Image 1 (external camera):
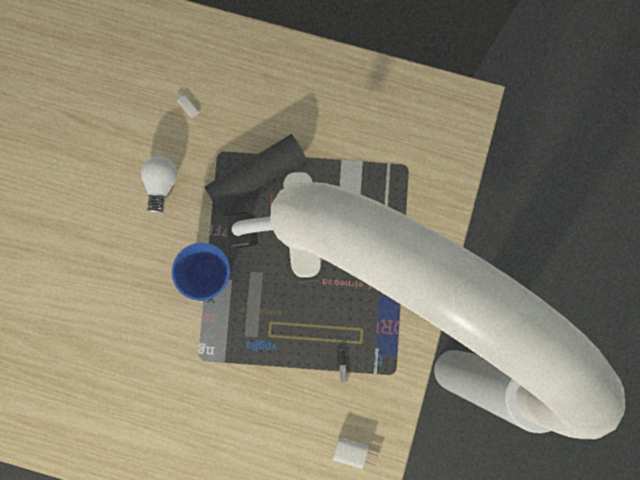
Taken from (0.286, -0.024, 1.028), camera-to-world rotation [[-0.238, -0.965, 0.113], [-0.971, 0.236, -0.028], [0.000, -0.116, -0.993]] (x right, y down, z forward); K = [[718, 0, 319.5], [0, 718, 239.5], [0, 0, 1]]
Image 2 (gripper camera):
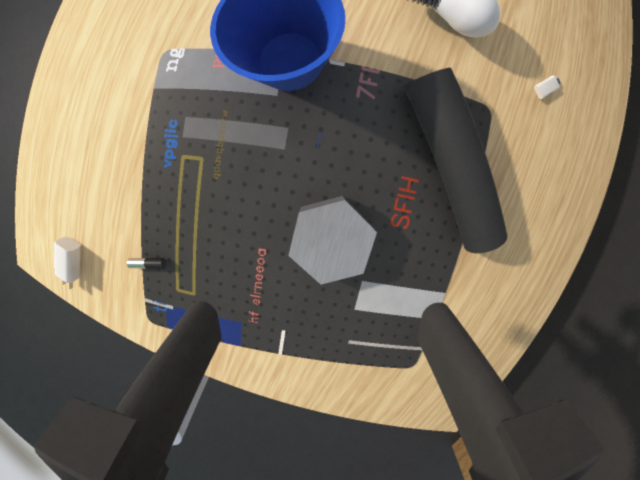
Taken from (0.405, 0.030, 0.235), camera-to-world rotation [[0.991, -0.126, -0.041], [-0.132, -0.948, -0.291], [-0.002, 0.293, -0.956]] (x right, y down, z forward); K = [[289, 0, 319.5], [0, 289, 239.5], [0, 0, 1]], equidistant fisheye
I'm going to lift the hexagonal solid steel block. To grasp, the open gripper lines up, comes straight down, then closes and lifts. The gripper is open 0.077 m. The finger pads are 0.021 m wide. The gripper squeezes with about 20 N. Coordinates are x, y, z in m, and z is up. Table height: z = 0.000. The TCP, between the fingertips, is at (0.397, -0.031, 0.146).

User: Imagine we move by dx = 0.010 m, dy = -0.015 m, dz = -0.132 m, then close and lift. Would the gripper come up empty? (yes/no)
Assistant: no
